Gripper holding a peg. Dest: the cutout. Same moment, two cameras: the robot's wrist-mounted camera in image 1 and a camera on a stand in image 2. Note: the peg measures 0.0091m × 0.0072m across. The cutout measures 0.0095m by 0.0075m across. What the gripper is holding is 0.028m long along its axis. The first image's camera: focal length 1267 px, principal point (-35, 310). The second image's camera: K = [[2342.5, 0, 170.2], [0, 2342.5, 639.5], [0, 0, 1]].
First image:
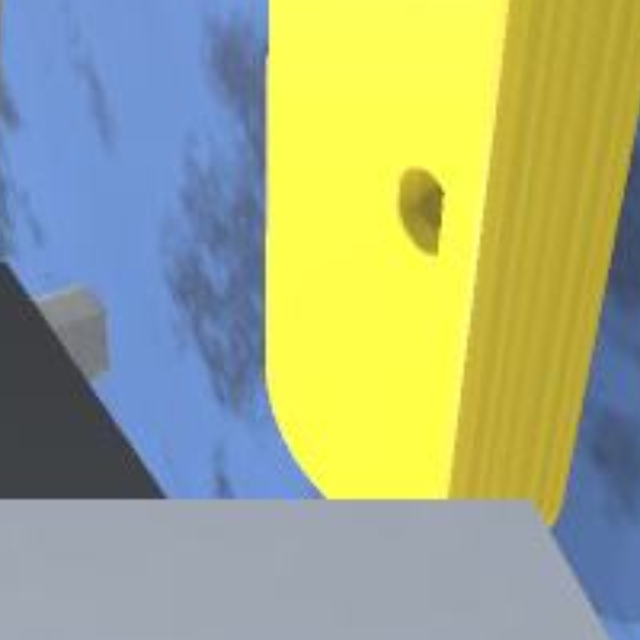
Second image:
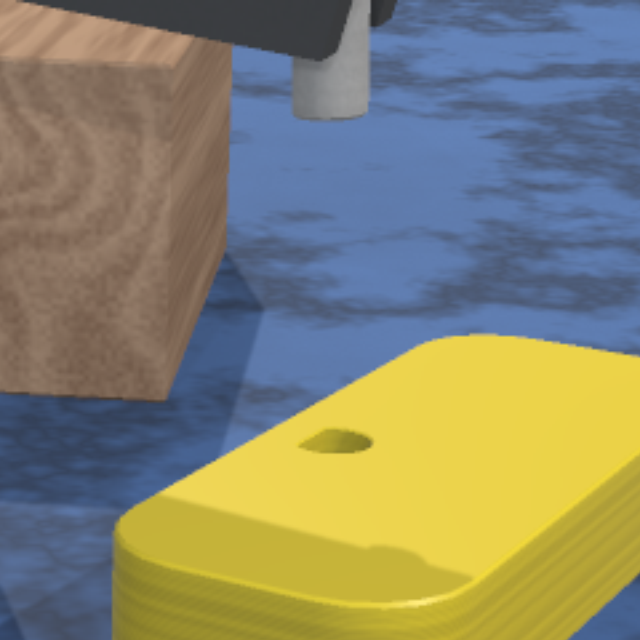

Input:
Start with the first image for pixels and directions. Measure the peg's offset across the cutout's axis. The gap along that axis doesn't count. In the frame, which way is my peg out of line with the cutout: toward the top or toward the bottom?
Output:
bottom
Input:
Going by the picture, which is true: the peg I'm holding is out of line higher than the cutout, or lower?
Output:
lower
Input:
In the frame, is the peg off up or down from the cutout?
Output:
down
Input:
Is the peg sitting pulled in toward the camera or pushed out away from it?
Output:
Pulled in toward the camera, 2.1 mm.
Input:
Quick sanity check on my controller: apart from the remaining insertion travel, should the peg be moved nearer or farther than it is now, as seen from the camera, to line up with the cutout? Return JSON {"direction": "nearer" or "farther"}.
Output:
{"direction": "farther"}
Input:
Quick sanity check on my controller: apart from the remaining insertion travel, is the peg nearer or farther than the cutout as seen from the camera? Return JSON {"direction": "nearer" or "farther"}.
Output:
{"direction": "nearer"}
